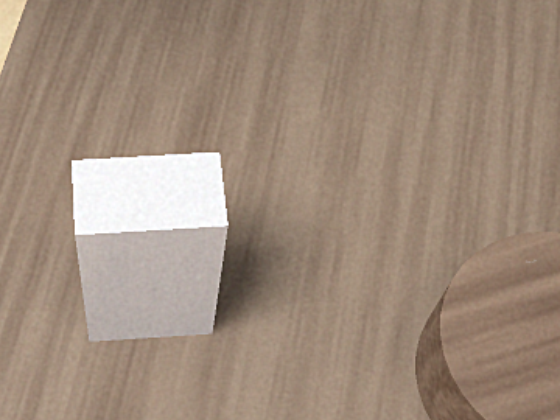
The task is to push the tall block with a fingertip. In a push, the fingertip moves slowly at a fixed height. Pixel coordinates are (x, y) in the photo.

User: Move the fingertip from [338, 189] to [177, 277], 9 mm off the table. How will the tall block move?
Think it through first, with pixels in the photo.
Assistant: In the photo, it goes mostly left.
The center of mass is at [148, 255]. Projected to the push's height, it's at [148, 292].
The push's line passes through the center of mass.
Pushing left, through the center of mass, slides it with almost no turn.
Answer: It slides along with almost no turn.
